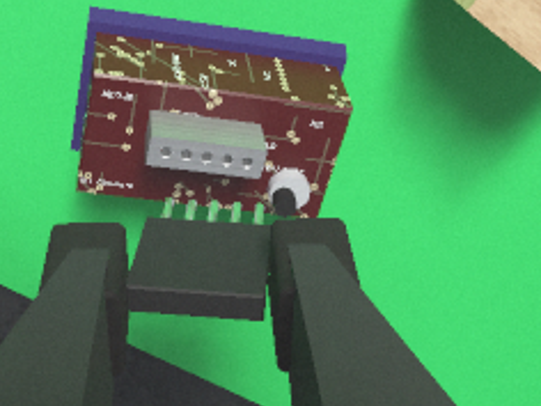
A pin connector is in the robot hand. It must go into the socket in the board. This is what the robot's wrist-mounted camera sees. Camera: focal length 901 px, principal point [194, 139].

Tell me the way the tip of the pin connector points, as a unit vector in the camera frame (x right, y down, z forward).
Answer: [0.13, -0.50, 0.86]
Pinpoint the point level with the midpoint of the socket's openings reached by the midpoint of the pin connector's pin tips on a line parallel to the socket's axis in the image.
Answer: [208, 153]
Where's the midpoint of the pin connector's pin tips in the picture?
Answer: [214, 204]
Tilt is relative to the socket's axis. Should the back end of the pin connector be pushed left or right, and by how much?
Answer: Right, 11°
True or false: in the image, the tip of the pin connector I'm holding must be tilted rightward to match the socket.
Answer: False
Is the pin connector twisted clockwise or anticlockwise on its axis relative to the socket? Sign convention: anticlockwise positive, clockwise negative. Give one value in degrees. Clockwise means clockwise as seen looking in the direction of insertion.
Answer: 12
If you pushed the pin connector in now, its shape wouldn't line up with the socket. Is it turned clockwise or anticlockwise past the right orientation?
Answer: It's turned anticlockwise past it.
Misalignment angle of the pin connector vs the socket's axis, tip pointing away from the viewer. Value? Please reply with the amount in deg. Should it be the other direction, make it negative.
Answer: 4
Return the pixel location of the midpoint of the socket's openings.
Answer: [206, 157]
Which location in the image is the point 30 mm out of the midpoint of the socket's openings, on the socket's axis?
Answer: [221, 276]
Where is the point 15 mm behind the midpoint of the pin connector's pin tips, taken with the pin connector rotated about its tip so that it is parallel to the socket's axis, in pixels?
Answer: [223, 267]
